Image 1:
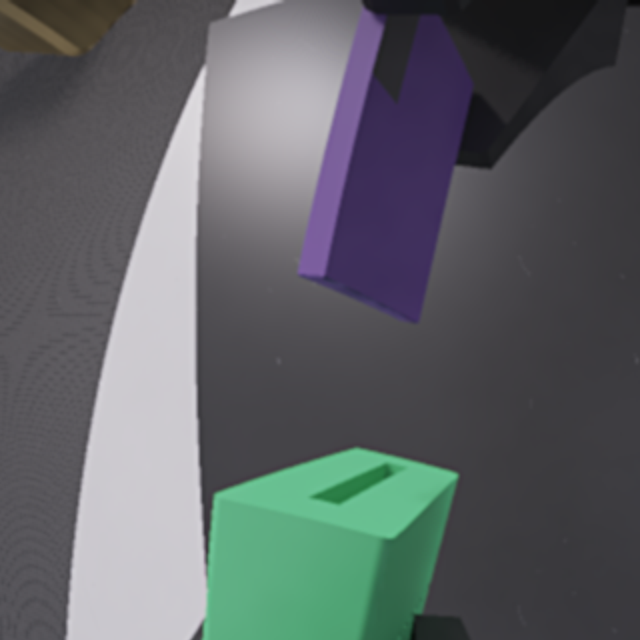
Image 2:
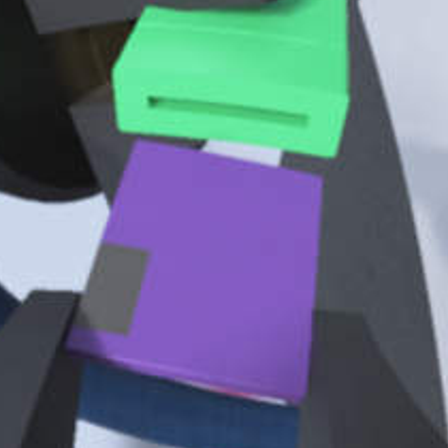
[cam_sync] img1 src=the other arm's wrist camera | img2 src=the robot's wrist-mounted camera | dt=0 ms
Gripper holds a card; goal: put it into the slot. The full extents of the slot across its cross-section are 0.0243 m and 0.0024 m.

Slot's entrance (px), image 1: (368, 478)
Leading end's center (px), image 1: (370, 303)
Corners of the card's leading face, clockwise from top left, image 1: (297, 276), (323, 278), (418, 324), (400, 321)
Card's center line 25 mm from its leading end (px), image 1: (422, 77)
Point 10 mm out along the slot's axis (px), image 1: (391, 371)
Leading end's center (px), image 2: (228, 161)
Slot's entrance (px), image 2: (227, 110)
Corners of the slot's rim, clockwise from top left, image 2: (147, 96), (310, 115), (307, 128), (148, 108)
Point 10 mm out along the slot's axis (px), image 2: (218, 151)
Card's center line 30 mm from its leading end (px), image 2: (187, 359)
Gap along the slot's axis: 16.1 mm
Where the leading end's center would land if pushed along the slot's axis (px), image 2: (243, 92)
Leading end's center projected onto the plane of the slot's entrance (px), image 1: (337, 467)

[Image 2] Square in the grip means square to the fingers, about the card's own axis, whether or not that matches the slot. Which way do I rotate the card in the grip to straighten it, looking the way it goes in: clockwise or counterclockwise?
counterclockwise

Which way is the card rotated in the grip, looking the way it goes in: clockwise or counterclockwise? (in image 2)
clockwise

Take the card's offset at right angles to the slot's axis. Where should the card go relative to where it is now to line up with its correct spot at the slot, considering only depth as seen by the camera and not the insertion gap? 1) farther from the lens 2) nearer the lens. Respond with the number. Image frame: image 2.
1

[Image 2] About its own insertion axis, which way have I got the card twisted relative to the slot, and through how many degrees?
Clockwise, through 5 degrees.

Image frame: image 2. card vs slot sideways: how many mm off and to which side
1.7 mm, right

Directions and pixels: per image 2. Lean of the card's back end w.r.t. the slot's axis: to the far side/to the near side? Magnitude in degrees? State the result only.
0°

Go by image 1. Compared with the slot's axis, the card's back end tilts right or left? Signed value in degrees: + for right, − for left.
0
